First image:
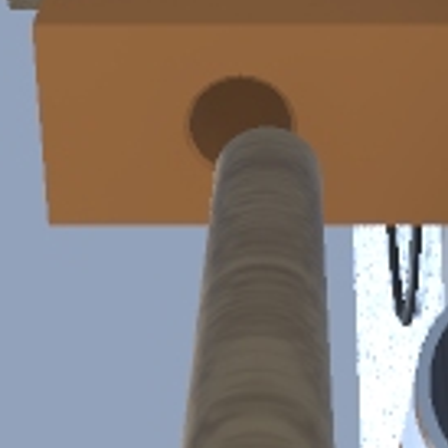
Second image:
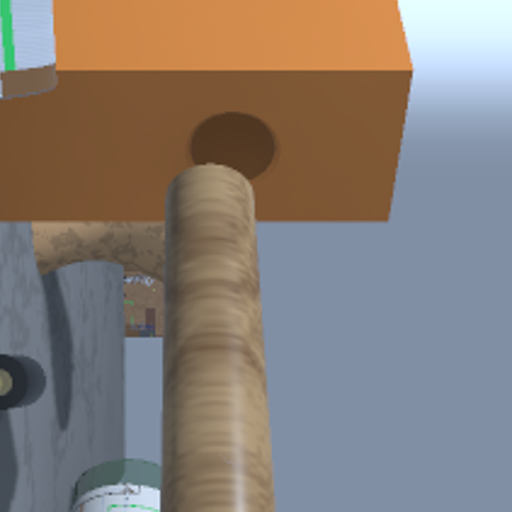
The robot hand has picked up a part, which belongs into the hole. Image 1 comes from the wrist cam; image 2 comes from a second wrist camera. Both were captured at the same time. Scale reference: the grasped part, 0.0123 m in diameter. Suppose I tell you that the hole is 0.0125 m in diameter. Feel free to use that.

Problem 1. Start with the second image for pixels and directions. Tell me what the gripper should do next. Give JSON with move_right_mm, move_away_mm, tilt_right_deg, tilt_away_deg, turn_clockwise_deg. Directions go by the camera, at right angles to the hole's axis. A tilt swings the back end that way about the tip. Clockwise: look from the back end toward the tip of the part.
{"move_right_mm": 3.2, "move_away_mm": 0.7, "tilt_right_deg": -2, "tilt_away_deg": -2, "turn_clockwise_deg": 0}
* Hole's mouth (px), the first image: (240, 127)
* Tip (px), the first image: (267, 176)
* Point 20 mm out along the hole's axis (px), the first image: (239, 205)
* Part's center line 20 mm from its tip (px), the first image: (264, 259)
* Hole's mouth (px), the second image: (232, 152)
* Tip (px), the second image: (209, 199)
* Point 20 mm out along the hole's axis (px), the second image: (233, 243)
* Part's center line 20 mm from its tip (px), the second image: (212, 305)
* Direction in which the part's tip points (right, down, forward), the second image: [-0.03, -0.78, 0.63]
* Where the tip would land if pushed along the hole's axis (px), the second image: (210, 148)
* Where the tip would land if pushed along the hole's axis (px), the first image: (266, 133)
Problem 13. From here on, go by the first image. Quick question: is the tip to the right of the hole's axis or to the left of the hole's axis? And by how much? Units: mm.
Right, 3.2 mm
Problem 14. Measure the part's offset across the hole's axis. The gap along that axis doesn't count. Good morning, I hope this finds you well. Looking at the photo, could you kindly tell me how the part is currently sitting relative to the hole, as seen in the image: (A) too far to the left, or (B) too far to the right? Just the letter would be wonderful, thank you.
B
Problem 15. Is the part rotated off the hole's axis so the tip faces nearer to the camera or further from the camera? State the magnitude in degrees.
Further, 2 deg
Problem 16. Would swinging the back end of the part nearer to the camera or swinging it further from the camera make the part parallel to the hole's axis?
Further
